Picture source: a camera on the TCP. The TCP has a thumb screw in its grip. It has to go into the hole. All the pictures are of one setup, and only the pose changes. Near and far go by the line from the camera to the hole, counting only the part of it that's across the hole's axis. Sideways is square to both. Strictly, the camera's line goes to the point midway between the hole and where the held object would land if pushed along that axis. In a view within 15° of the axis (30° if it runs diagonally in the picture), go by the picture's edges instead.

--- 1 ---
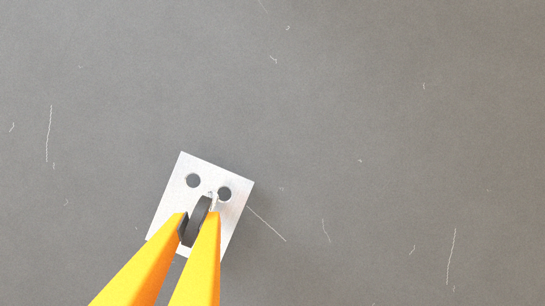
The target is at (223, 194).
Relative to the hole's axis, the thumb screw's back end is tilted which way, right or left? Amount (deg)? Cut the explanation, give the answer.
0°
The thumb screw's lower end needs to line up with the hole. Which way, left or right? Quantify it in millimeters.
8.0 mm right
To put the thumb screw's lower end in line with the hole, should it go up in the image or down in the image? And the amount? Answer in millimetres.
1.6 mm up
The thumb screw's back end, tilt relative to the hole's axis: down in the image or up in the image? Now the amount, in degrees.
11° down
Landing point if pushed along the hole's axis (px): (212, 196)

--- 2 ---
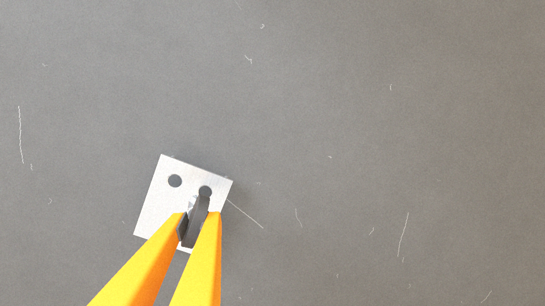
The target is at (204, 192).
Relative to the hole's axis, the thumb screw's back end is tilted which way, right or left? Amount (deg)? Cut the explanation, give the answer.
10° right
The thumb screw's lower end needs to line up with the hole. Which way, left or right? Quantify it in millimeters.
2.3 mm right
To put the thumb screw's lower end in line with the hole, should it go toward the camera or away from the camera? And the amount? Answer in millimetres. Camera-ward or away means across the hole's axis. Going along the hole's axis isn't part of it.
1.6 mm toward
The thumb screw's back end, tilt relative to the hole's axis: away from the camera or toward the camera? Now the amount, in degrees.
9° toward
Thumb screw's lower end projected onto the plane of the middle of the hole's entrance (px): (201, 193)

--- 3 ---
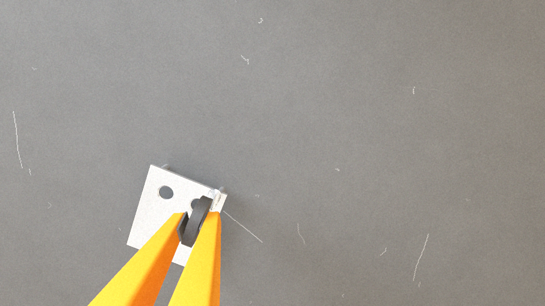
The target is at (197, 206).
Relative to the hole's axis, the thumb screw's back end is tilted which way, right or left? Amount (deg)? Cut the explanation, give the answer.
0°
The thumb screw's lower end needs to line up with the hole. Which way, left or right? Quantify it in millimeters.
5.6 mm left
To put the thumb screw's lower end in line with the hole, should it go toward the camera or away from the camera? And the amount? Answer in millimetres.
15.0 mm away
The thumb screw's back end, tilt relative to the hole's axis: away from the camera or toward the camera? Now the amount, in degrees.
2° away
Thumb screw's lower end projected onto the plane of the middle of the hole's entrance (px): (214, 194)

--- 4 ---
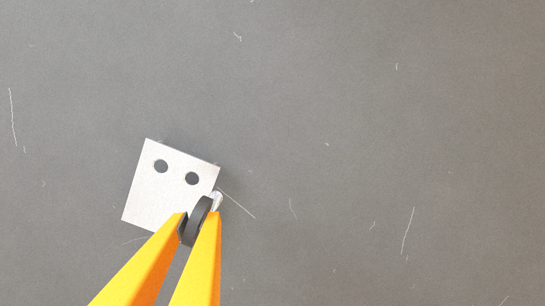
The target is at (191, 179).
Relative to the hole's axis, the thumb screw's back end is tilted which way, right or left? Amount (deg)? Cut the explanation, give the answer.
4° left
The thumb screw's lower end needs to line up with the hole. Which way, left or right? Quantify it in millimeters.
19.9 mm left
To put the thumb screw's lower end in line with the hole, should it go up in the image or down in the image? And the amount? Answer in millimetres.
9.4 mm up
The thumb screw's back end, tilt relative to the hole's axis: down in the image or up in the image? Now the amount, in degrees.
0°
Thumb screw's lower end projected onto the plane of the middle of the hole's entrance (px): (219, 191)

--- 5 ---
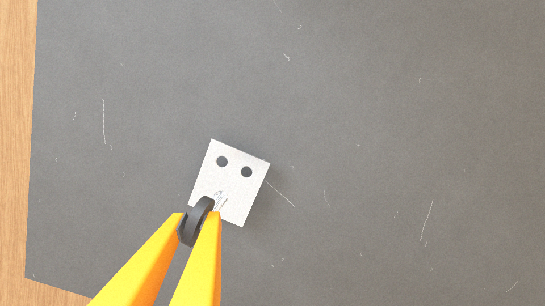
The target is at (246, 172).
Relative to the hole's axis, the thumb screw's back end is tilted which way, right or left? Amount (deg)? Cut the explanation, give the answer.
6° left
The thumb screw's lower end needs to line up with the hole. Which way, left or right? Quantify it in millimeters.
6.7 mm right
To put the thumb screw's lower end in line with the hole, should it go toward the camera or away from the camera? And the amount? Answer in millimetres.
5.3 mm toward
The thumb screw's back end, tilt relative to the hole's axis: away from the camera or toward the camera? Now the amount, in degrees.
4° away
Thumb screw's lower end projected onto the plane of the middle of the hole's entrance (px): (237, 173)

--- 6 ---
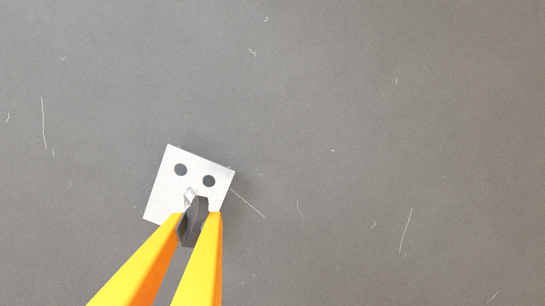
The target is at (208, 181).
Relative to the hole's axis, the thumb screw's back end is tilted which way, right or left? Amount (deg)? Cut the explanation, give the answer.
21° right
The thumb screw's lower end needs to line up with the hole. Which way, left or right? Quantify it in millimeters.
4.9 mm right
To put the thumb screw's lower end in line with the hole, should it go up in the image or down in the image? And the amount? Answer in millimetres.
1.8 mm down
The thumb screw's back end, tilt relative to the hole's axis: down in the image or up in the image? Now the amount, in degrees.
7° down
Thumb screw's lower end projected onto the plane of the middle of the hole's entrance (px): (202, 179)

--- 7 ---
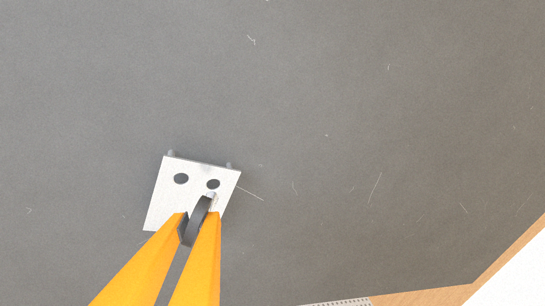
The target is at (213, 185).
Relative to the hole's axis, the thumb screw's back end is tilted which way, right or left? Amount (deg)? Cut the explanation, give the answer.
17° left
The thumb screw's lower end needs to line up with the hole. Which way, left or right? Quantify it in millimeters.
2.2 mm right
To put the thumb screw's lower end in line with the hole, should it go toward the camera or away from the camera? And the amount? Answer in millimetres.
2.9 mm away
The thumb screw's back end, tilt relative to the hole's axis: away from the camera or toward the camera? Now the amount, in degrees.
19° toward
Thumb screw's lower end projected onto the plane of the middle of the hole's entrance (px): (210, 182)

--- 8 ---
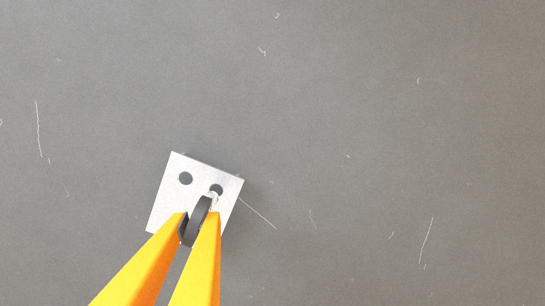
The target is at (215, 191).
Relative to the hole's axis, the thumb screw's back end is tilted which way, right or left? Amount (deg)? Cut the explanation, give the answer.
0°
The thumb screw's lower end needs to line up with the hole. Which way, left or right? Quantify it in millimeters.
0.0 mm
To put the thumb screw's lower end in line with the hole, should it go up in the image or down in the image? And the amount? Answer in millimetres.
0.0 mm
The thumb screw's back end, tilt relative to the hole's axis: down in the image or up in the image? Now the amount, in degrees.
0°
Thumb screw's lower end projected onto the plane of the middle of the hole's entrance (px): (215, 191)
